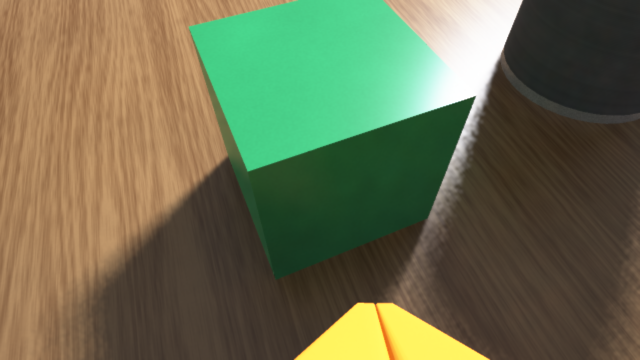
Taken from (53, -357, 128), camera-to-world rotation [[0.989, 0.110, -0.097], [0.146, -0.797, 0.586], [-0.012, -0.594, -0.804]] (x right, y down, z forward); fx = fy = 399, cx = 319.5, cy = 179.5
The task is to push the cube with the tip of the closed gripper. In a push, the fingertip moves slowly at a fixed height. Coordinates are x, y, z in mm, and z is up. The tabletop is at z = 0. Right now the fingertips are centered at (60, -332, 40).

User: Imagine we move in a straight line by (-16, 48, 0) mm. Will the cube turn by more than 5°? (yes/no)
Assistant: no

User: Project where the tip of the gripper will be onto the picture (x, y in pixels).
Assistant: (329, 156)

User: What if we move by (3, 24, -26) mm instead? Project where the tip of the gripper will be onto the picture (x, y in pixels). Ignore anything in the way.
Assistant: (379, 280)
